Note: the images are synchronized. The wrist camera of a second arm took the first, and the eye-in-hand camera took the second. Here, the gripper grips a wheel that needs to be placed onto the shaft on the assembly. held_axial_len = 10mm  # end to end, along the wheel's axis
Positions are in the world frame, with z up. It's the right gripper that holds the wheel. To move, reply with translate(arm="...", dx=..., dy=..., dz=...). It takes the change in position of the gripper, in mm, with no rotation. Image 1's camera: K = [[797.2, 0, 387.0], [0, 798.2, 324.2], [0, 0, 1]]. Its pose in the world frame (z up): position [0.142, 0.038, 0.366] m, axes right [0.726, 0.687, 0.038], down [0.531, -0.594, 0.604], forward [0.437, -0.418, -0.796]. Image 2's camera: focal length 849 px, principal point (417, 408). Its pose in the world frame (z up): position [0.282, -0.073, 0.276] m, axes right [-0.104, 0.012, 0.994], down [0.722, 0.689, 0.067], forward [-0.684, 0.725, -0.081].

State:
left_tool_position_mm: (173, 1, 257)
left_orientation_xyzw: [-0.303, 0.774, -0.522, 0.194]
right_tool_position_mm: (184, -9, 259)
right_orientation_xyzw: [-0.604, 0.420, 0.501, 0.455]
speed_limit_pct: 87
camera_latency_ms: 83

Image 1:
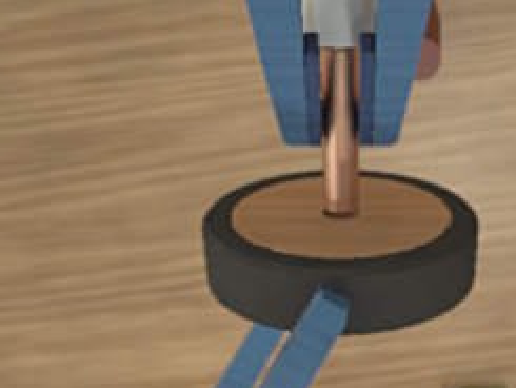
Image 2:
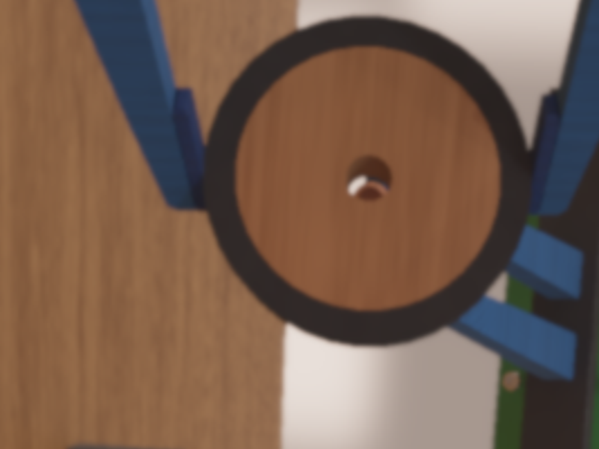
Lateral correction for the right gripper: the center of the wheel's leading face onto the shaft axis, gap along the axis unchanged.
translate(arm="right", dx=0, dy=0, dz=0)
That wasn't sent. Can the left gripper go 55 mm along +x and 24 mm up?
translate(arm="left", dx=55, dy=0, dz=24)
